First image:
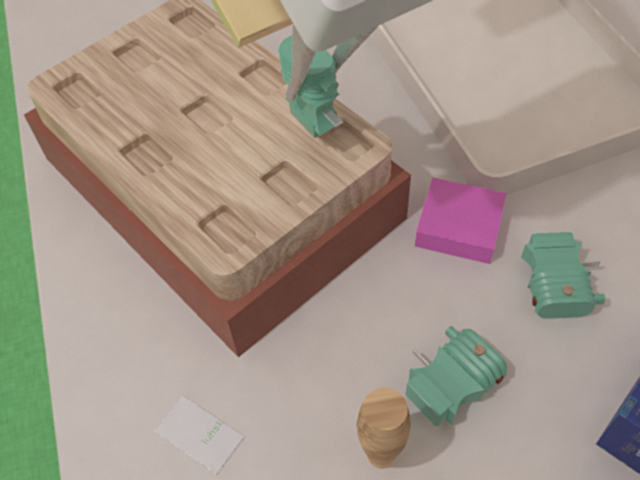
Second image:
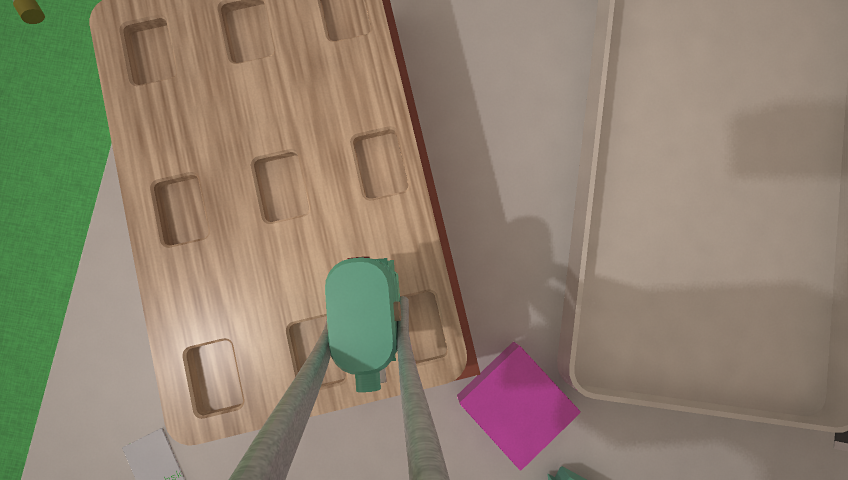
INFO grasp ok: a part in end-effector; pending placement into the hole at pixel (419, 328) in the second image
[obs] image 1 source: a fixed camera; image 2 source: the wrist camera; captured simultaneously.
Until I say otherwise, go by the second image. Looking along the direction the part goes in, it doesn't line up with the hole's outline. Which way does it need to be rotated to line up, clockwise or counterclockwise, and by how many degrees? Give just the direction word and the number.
counterclockwise 8

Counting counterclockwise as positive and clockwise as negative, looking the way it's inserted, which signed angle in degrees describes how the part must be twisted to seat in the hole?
8°

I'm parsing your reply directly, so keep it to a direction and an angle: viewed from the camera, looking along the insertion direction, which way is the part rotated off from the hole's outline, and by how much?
clockwise 8°

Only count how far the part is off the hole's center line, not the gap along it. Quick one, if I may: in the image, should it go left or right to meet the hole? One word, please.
right

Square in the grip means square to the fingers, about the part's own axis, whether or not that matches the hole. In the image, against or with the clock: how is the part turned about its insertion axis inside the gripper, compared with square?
against the clock

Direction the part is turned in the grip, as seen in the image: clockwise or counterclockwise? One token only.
counterclockwise

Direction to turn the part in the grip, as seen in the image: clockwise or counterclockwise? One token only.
clockwise

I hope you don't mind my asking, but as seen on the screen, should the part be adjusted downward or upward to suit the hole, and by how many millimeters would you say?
Downward, 10 mm

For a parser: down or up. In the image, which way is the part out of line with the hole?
up

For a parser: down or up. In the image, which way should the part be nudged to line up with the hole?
down

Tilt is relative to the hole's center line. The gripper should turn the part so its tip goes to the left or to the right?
So the tip goes to the left.

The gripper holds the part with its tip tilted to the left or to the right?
The tip is tilted to the right.

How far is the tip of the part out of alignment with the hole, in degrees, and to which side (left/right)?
2 degrees, right
